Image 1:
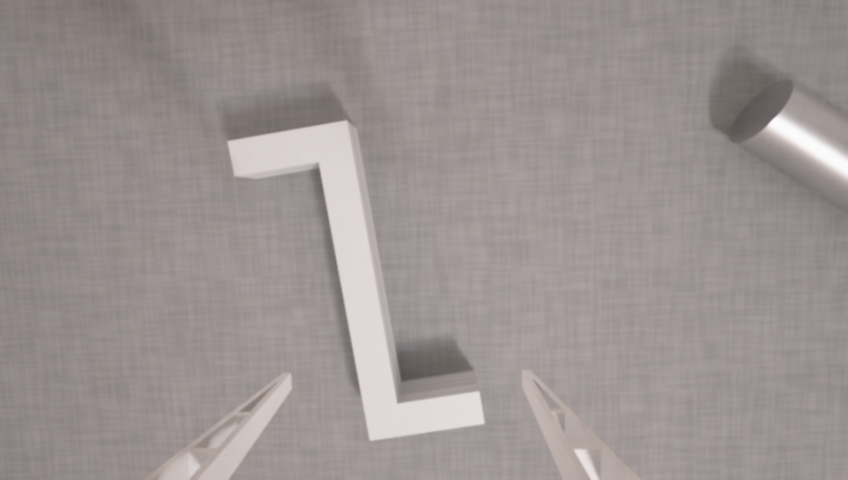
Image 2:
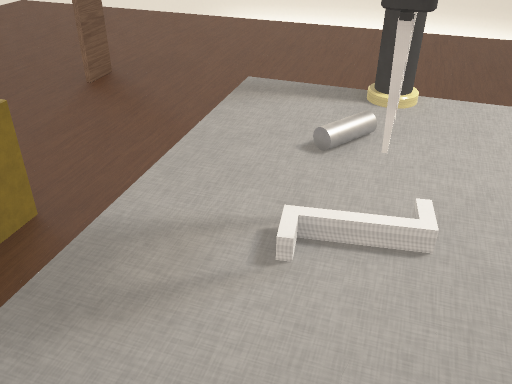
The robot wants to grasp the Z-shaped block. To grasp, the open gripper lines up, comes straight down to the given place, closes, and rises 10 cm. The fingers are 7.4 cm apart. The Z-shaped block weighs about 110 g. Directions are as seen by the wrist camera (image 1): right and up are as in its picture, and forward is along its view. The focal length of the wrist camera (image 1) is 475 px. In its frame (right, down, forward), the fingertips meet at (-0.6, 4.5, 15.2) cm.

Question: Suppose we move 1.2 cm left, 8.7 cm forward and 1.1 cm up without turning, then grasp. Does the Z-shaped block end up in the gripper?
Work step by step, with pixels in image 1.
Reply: Open fingertips: (316, 307) and (462, 305)
Their height above the table: 2.6 cm
Way in: clear.
The fingers overlap it by 0.4 cm from their tips.
Width at the pads: 1.8 cm
Once gripped, the pads press on it about 10° from head-on.
Weight: about 110 g
Center of mass: (363, 280), 1.2 cm horizontally from the middle of where it's gripped
The pads can hold that.
Answer: Yes
